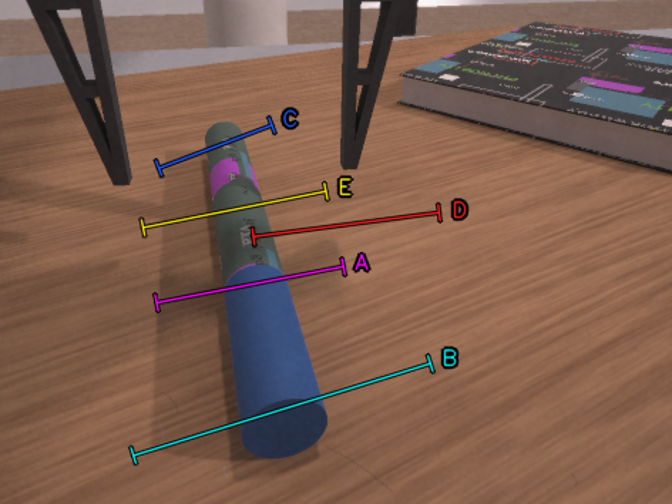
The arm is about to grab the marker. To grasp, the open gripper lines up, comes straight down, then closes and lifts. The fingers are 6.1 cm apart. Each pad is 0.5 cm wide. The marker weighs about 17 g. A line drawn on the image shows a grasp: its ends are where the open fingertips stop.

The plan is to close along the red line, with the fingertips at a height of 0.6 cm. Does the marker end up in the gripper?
No
